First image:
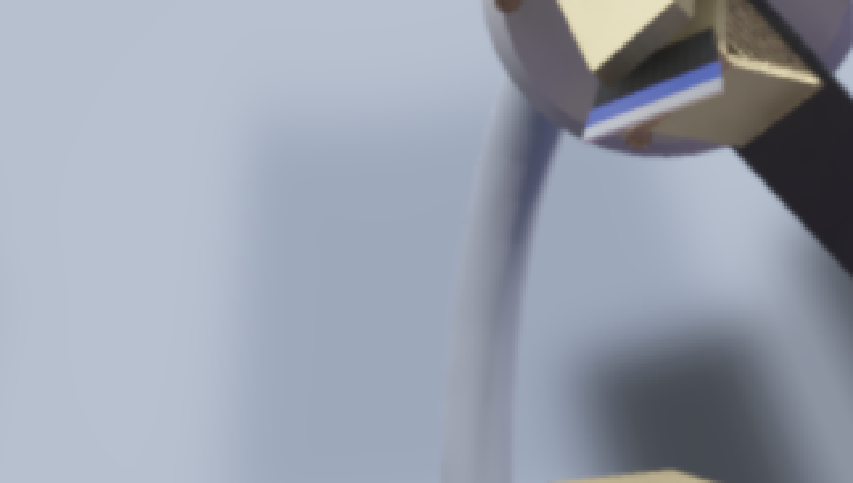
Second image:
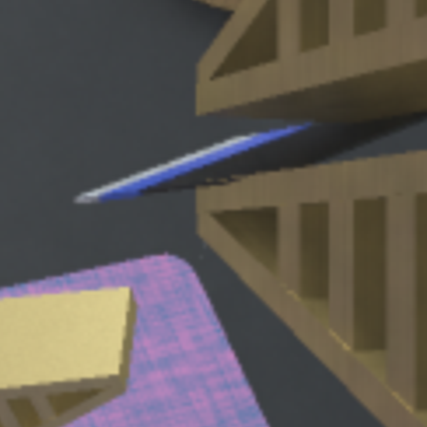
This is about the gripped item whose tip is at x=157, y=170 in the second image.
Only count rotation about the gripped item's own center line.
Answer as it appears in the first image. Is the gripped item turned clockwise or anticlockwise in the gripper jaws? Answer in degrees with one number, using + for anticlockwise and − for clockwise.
-20

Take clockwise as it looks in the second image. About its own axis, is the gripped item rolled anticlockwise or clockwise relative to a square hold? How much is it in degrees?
20° anticlockwise

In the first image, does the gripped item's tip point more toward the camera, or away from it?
Toward

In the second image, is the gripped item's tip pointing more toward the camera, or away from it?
Away

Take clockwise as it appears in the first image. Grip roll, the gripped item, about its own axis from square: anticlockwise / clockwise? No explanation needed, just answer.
Clockwise

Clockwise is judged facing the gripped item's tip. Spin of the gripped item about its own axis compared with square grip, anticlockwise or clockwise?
Clockwise
